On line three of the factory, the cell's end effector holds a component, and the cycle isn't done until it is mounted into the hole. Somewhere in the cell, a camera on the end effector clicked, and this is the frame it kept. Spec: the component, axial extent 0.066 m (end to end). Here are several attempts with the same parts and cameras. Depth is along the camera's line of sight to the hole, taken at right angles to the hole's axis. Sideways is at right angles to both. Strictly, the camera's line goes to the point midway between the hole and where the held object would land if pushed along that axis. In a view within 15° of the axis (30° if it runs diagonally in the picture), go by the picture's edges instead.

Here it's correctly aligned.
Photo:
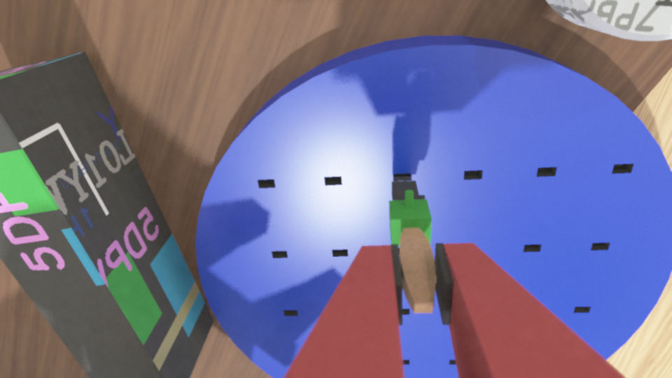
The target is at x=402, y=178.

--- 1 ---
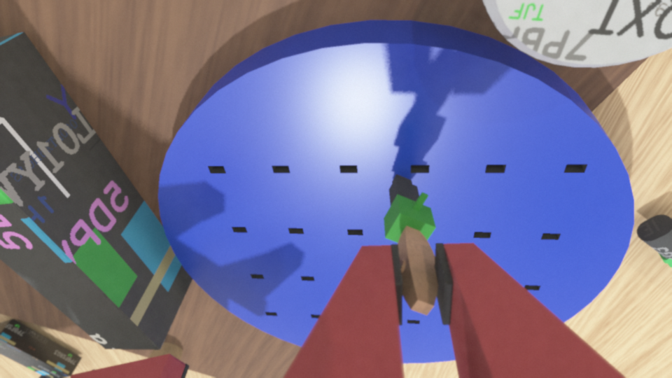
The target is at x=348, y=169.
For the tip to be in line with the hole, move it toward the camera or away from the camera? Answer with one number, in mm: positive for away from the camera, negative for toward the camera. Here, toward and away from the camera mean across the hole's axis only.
-3
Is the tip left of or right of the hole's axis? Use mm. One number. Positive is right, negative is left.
21
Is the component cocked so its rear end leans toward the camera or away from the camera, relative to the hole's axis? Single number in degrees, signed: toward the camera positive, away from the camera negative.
13

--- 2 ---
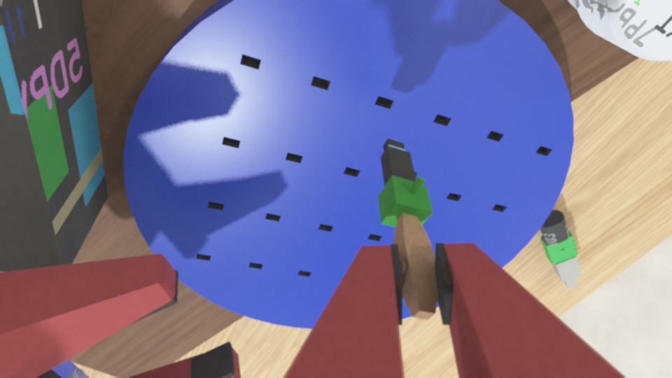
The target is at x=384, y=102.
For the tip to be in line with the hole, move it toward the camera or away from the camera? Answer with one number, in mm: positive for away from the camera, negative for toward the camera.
-4
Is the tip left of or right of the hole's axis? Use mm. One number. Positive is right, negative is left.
-3
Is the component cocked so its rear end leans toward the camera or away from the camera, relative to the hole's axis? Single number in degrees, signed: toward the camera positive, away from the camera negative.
-6

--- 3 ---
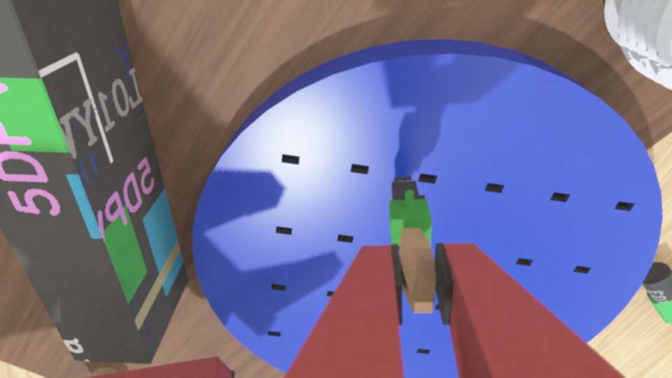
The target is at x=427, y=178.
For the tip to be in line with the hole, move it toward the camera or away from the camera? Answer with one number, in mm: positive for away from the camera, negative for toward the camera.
4
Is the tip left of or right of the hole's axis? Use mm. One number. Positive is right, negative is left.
-10
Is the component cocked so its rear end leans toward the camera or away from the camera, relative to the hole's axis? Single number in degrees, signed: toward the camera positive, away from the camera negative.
5

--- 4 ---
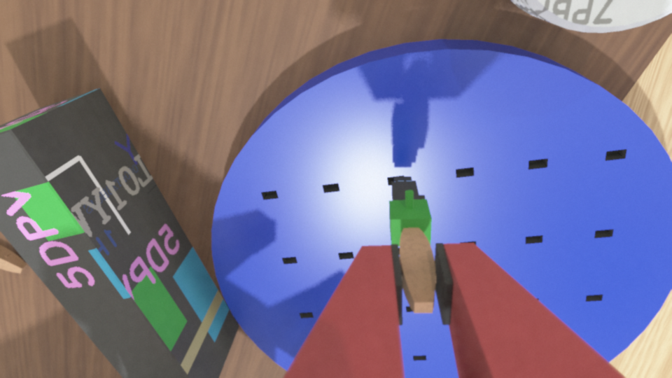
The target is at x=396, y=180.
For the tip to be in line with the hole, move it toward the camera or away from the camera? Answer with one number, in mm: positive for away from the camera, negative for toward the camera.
4
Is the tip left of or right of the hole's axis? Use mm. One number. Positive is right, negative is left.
2
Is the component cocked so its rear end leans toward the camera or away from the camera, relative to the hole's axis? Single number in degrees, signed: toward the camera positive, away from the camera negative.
0

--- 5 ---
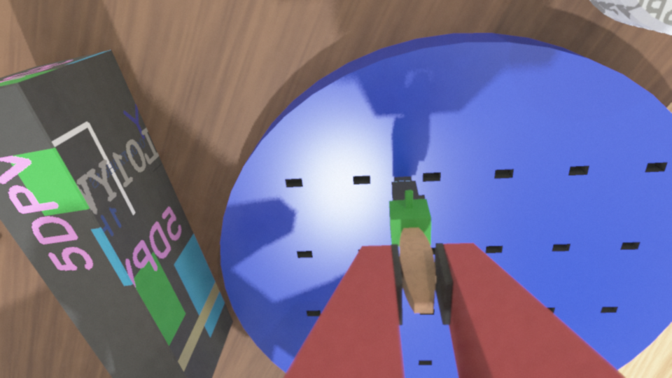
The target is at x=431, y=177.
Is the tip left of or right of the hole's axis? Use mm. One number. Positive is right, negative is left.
-11
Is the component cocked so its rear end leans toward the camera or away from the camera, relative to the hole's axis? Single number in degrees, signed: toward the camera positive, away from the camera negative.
0

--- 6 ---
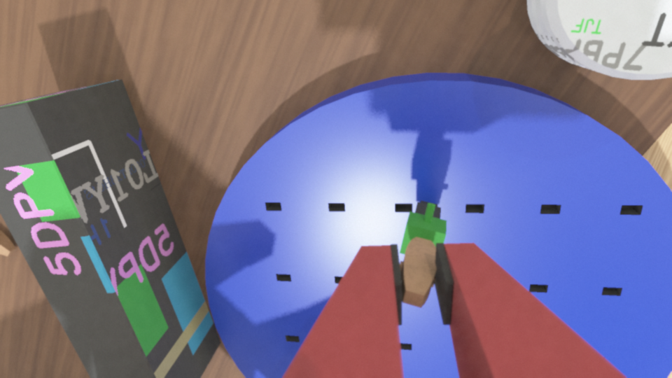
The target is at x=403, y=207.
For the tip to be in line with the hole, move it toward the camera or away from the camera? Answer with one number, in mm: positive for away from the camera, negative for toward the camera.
1
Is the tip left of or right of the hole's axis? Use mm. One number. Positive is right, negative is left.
10
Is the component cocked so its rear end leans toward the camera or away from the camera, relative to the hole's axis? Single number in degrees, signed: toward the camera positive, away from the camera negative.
6

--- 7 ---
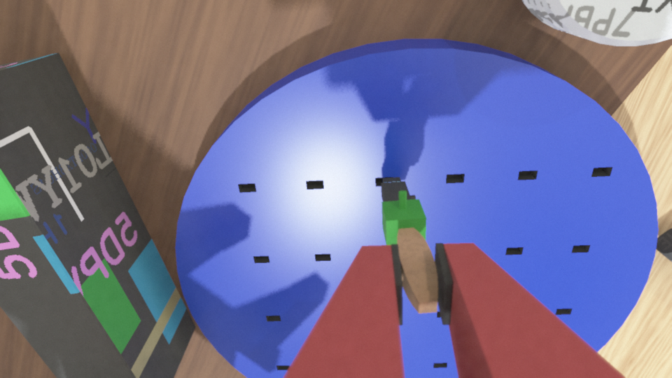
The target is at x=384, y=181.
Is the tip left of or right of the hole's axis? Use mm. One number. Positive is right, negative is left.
3
